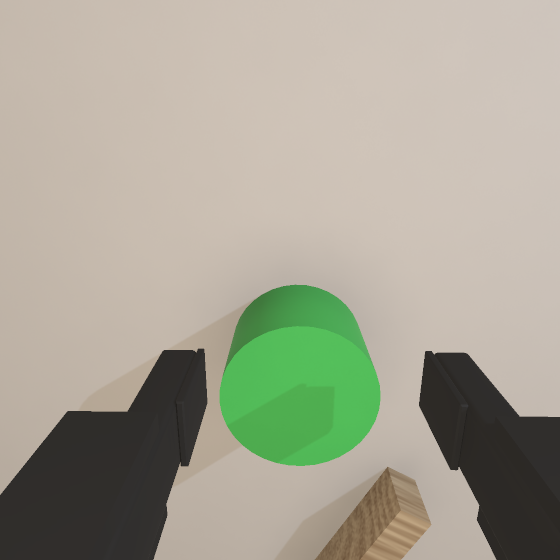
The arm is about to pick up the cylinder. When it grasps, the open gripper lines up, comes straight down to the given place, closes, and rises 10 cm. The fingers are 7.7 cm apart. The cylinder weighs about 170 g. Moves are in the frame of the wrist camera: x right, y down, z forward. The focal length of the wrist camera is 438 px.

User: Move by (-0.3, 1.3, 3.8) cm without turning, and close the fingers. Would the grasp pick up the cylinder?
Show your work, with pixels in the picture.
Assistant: Open fingertips: (214, 385) and (386, 387)
Their height above the table: 4.4 cm
Way in: clear.
The fingers overlap it by 0.9 cm from their tips.
Width at the pads: 6.8 cm
Once gripped, the pads press on it head-on.
Weight: about 170 g
Center of mass: (298, 369), 0.1 cm horizontally from the middle of where it's gripped
The pads can hold that.
Answer: Yes.

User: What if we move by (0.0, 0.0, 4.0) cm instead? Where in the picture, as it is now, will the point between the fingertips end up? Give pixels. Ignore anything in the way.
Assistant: (306, 357)

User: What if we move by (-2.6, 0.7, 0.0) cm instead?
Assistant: (241, 397)

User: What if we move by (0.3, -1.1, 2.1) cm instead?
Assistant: (315, 338)

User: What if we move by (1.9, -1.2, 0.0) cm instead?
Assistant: (367, 344)

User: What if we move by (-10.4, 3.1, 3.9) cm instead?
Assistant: (74, 427)

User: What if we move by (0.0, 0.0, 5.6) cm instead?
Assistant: (304, 351)

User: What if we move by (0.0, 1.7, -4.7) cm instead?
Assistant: (327, 488)

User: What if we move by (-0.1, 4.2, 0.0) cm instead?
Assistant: (311, 495)
